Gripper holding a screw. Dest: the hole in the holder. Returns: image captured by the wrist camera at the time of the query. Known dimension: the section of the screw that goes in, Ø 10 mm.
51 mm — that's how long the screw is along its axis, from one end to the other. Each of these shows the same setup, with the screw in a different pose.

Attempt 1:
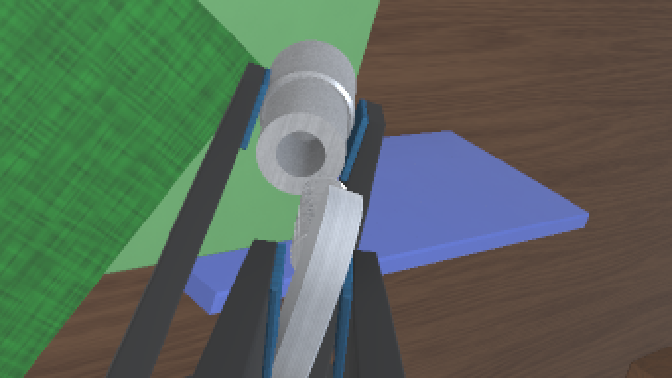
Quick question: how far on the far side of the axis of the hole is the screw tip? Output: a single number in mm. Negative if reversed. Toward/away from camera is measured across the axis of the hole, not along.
7.2
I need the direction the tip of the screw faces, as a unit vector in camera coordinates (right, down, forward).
[0.05, -0.19, 0.98]
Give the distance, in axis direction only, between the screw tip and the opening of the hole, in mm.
3.5 mm

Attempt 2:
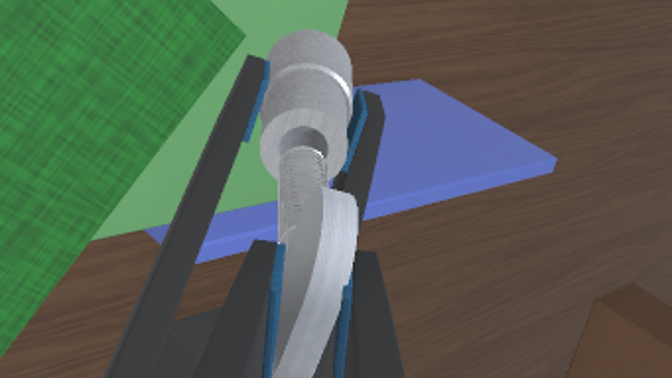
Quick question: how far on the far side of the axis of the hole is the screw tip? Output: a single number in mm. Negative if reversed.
0.1
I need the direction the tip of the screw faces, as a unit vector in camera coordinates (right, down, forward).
[-0.04, -0.36, 0.93]
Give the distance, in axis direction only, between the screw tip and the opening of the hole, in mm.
7.6 mm

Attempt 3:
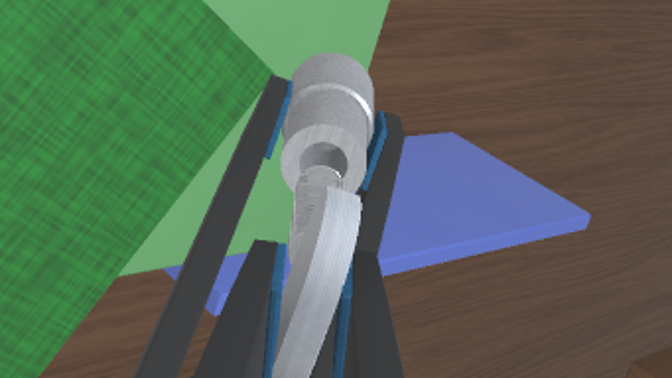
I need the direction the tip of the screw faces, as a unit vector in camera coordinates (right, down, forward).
[0.04, -0.25, 0.97]
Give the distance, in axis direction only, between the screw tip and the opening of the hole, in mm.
10.5 mm

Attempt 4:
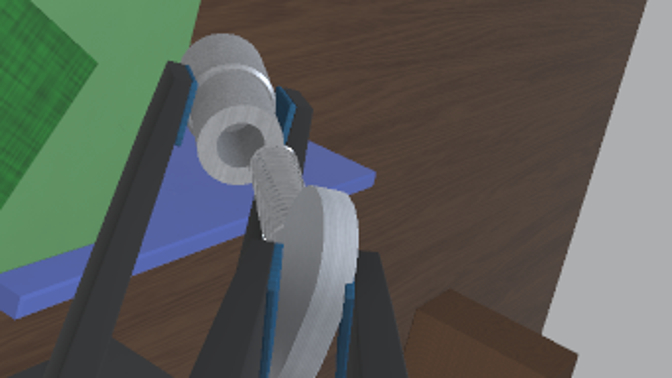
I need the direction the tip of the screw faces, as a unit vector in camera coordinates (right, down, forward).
[-0.17, -0.38, 0.91]
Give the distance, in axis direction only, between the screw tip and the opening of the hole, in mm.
12.5 mm

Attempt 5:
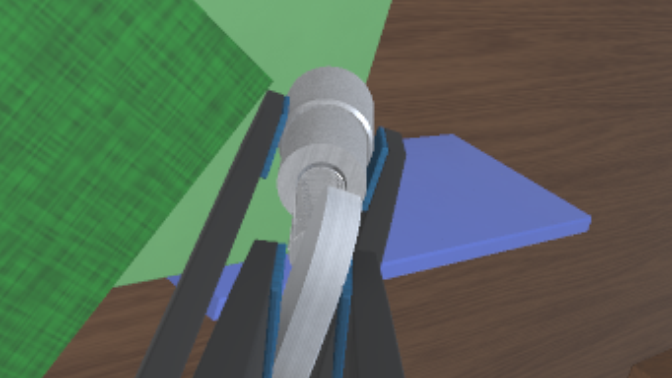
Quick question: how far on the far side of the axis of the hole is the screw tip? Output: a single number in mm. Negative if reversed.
0.0
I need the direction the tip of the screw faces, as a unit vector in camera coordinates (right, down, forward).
[0.04, -0.25, 0.97]
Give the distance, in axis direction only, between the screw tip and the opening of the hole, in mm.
1.1 mm
